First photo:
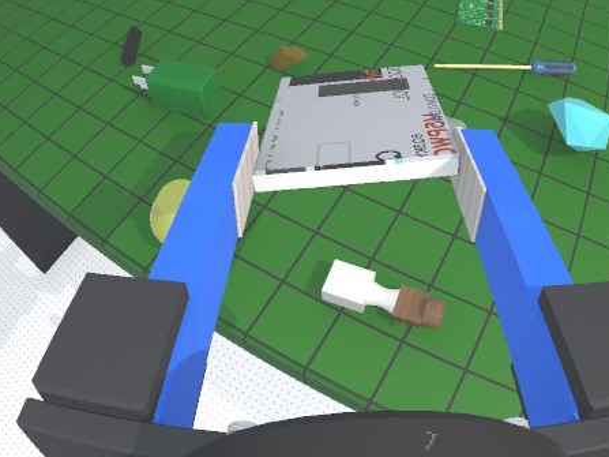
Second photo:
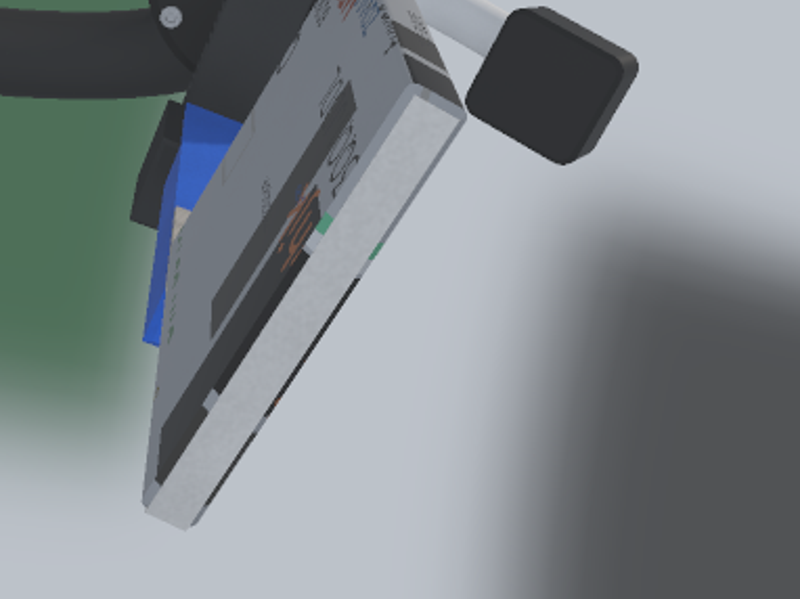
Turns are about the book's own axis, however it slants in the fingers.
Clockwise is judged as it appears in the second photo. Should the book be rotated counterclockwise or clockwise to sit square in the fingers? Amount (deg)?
counterclockwise, 7°
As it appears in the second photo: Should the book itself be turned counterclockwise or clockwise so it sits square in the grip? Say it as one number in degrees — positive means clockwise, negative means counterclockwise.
-7
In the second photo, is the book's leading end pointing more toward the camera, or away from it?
toward
